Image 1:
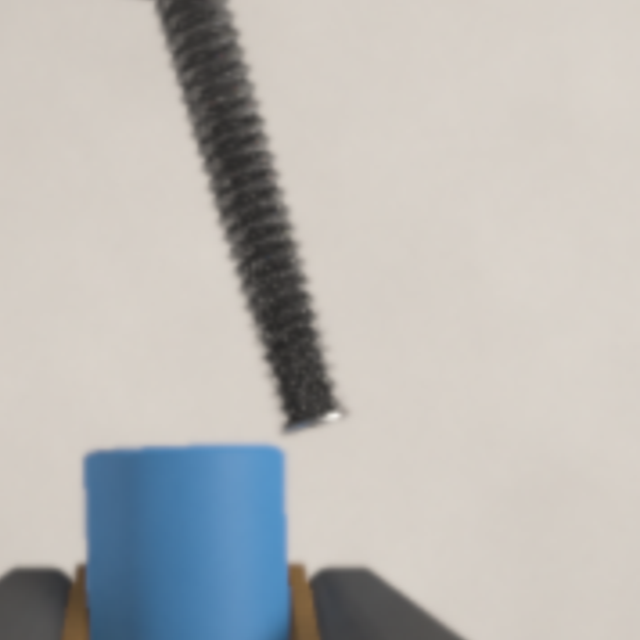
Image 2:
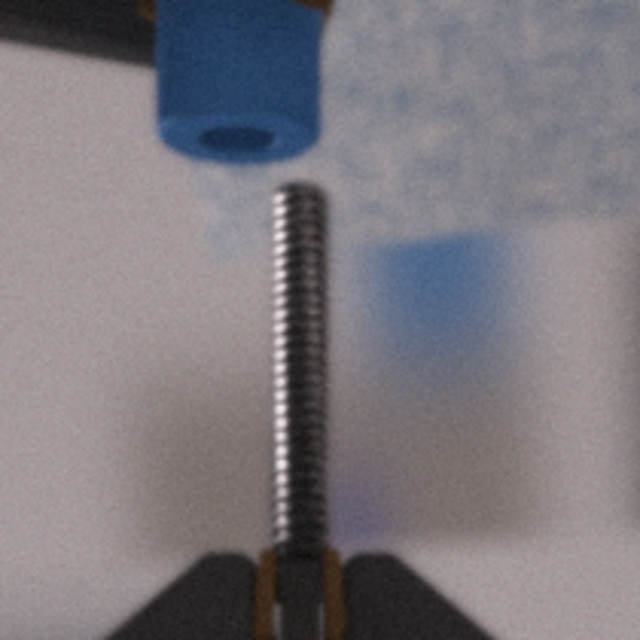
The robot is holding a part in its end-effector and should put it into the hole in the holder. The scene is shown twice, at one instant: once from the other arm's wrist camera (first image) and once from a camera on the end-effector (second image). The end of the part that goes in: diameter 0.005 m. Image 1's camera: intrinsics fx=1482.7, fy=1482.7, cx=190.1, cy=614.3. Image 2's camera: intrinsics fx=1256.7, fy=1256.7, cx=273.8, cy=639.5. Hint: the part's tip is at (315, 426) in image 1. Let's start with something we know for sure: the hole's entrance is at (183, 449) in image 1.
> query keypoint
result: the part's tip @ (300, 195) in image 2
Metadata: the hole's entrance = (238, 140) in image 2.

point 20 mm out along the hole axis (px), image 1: (173, 116)
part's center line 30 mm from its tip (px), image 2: (299, 545)
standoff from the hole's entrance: 1.4 mm
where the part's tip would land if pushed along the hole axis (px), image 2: (300, 178)
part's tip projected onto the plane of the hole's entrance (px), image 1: (316, 448)
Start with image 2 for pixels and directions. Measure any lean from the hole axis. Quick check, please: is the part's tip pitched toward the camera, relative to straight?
No
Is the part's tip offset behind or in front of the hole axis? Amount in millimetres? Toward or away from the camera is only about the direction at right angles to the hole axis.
behind, 8.9 mm
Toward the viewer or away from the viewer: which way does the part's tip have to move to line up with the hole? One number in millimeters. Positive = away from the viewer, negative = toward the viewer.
-8.9
